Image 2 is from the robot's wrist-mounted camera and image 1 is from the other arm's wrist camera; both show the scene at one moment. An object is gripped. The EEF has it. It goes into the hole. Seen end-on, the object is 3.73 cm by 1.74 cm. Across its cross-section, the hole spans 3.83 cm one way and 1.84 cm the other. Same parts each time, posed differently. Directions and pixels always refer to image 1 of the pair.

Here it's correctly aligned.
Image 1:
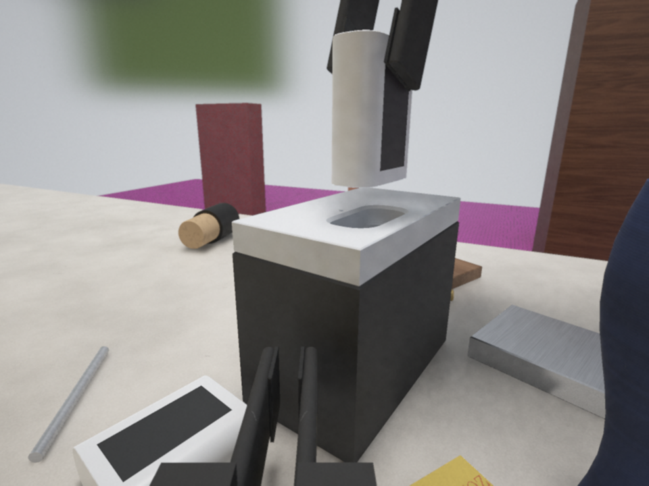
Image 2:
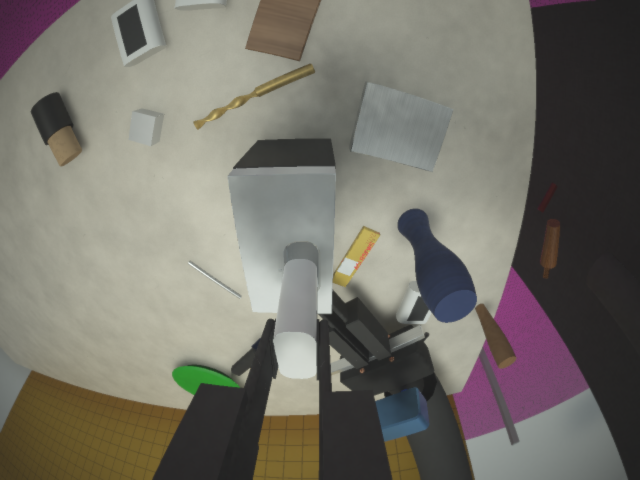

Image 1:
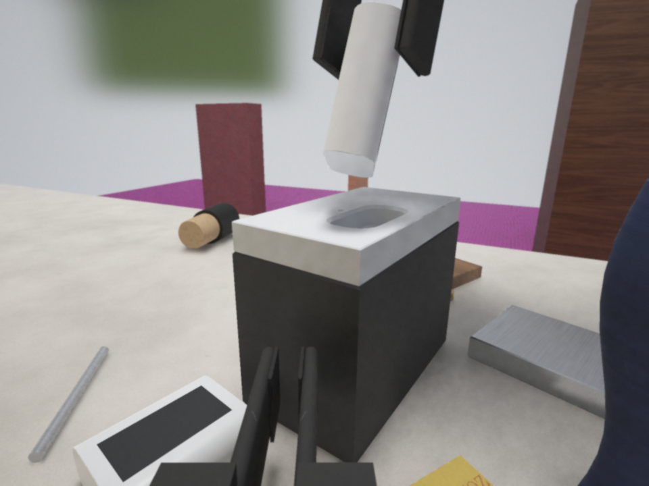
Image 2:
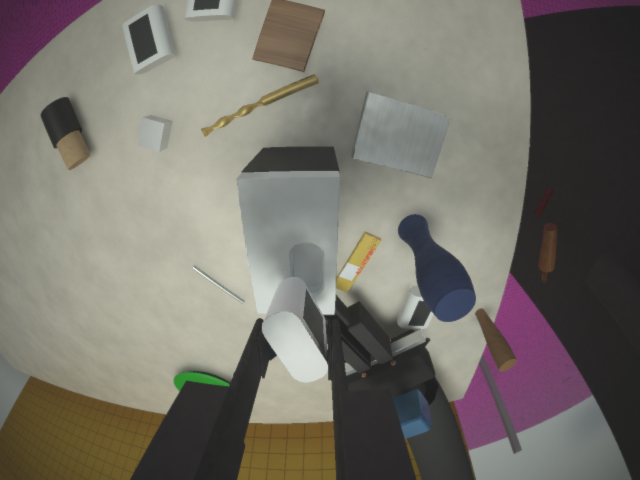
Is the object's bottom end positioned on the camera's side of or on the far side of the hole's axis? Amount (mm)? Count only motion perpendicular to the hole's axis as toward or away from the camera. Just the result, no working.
8 mm to the camera's side
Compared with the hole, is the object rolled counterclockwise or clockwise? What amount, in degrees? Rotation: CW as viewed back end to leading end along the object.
27.3° counterclockwise
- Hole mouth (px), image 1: x=369, y=215
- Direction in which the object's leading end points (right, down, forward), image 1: [-0.22, 0.98, 0.01]
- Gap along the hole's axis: 20 mm
